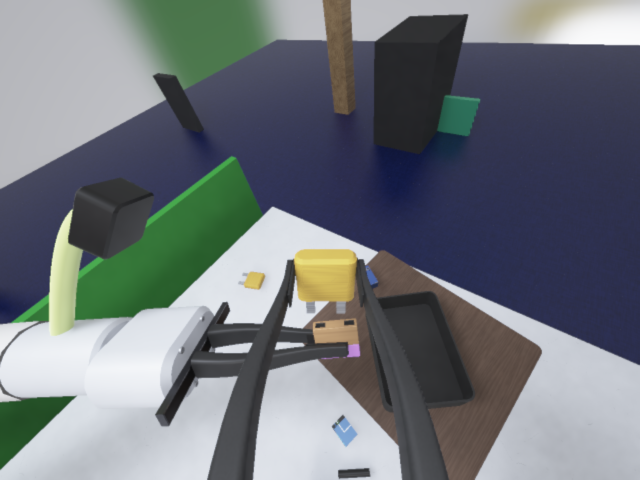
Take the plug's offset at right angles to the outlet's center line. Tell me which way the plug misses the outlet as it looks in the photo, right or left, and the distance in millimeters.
Left, 5 millimeters
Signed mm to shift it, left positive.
-5 mm
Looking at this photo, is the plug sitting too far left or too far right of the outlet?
It's sitting too far left.
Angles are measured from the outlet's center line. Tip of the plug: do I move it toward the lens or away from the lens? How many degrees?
Toward the lens, 11°
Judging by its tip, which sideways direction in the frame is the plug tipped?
Left
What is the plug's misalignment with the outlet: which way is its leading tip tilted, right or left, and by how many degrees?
Left, 6 degrees
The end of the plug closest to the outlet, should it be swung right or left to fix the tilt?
It should be swung right.
